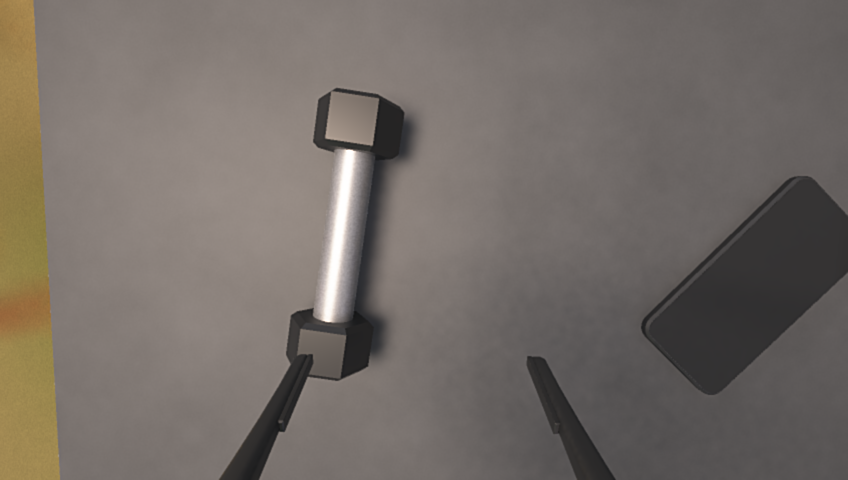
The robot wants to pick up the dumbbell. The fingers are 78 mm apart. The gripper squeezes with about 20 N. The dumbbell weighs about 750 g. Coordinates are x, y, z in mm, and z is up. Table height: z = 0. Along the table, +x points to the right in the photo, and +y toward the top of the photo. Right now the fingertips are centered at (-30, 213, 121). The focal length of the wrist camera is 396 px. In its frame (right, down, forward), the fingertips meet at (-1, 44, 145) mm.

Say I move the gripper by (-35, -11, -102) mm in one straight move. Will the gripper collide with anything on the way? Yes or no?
Yes
